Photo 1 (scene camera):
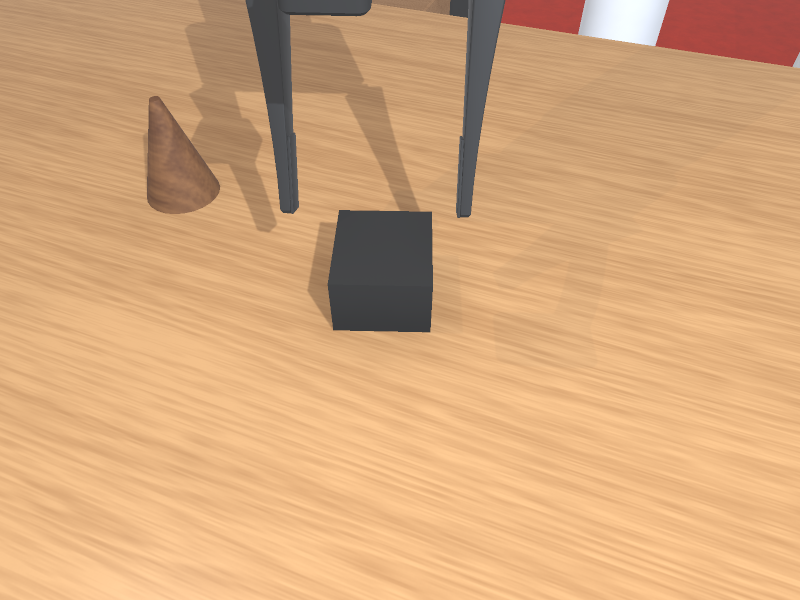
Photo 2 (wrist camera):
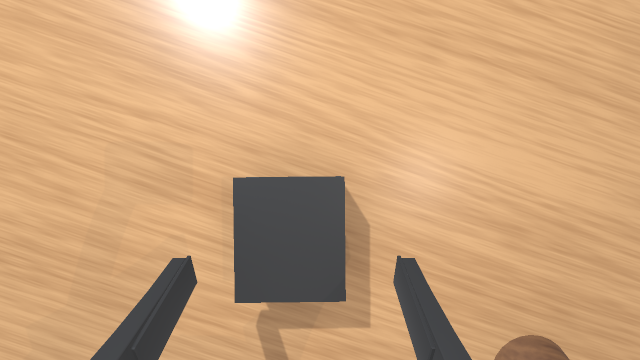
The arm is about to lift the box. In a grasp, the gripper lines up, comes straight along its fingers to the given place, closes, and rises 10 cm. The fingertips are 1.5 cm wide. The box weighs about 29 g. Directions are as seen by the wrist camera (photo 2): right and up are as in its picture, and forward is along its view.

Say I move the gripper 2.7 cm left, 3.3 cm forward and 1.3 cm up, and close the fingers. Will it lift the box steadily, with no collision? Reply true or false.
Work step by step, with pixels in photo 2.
Open fingertips: (172, 224) and (329, 224)
Their height above the table: 1.7 cm
Way in: a finger hits the box at (332, 264).
Answer: false
